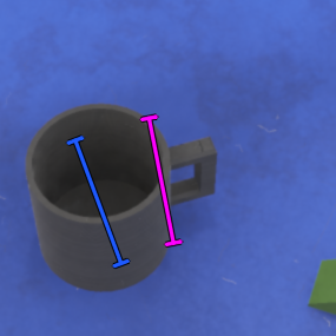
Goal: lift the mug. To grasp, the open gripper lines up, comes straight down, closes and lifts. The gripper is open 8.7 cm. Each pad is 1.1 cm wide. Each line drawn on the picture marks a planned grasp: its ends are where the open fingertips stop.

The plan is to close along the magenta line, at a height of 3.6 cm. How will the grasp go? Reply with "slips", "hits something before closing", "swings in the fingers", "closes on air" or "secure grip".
secure grip
